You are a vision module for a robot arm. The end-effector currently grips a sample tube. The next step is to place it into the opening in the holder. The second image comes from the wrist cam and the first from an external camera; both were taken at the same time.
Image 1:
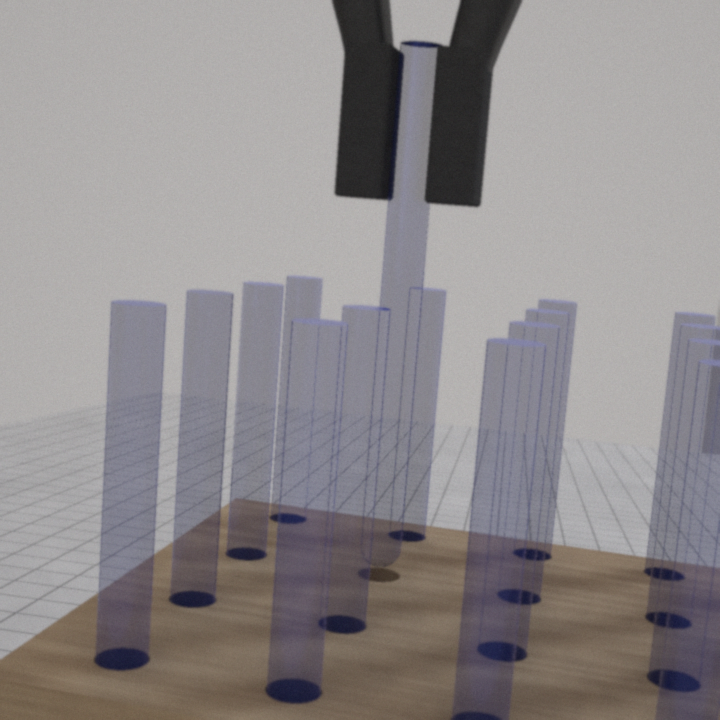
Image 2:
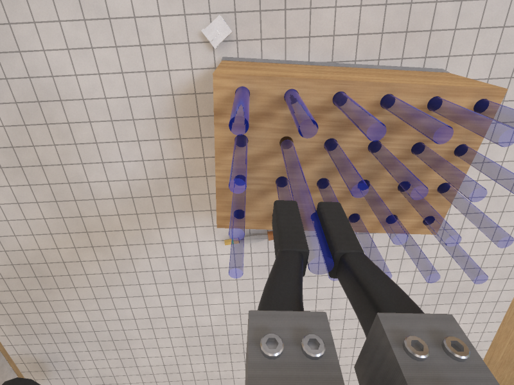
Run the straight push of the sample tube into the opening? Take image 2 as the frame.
Yes. It's lined up and straight, so guide it straight in.
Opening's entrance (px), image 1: (378, 574)
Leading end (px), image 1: (379, 565)
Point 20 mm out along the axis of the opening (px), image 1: (386, 476)
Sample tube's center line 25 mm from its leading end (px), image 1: (389, 442)
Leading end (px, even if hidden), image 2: (286, 143)
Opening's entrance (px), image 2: (286, 142)
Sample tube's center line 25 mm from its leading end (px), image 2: (291, 161)
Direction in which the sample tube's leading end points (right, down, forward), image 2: [-0.01, -0.52, 0.85]
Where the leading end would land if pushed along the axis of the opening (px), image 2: (286, 142)
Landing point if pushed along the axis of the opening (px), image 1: (378, 574)

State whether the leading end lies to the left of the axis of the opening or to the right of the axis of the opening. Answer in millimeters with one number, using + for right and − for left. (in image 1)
0.0
